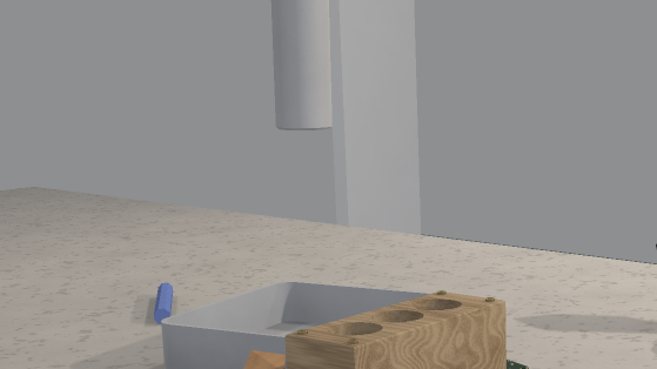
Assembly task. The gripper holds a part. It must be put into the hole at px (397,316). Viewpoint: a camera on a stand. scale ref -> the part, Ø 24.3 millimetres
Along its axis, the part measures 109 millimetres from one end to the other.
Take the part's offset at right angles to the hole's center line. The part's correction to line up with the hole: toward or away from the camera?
Away
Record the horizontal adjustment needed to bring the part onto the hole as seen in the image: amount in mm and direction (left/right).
38.1 mm right
